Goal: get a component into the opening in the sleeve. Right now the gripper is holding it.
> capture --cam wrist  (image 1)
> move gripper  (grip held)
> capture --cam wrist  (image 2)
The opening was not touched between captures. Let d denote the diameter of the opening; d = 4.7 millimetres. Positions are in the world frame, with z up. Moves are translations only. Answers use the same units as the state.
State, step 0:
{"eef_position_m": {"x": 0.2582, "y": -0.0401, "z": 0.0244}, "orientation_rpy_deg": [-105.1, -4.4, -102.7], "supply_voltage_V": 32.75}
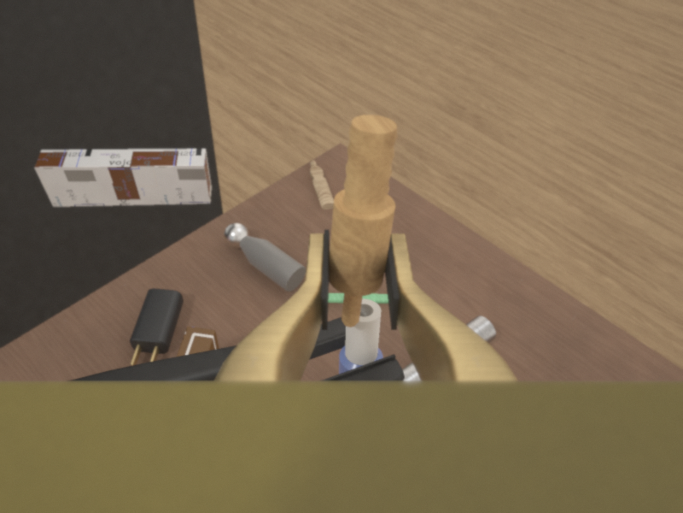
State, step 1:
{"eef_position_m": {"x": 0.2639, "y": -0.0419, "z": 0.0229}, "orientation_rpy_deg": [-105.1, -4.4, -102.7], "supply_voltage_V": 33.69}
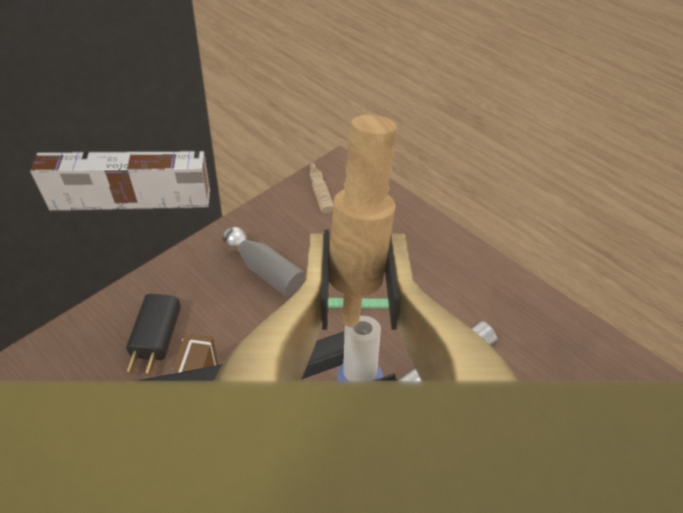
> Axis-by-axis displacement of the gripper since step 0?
{"x": 0.0057, "y": -0.0018, "z": -0.0015}
